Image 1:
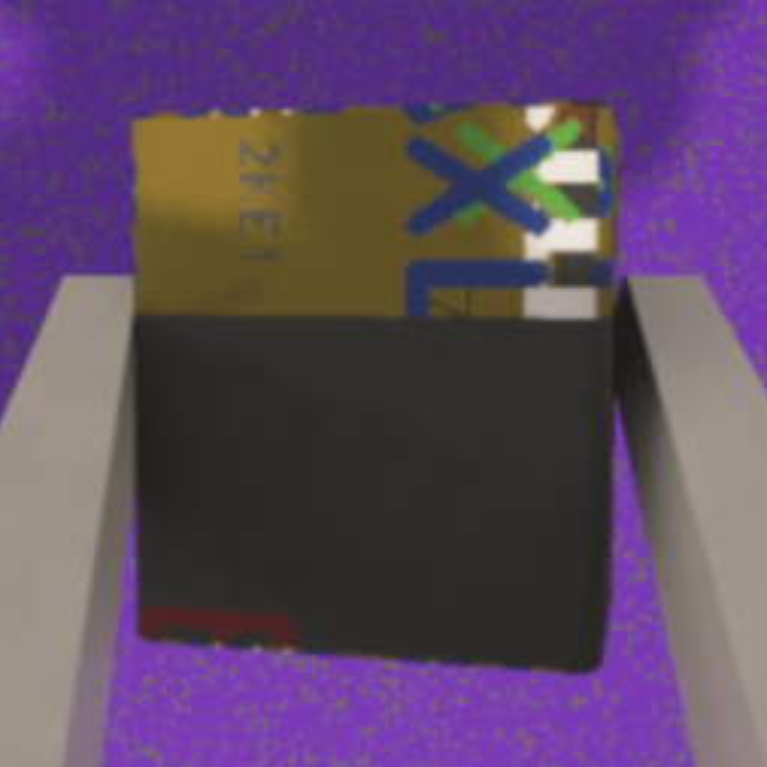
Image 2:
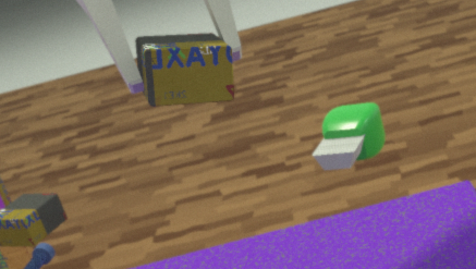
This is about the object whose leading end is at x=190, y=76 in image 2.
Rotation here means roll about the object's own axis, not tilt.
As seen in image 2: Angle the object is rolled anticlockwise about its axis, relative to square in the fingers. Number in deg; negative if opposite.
-14.4
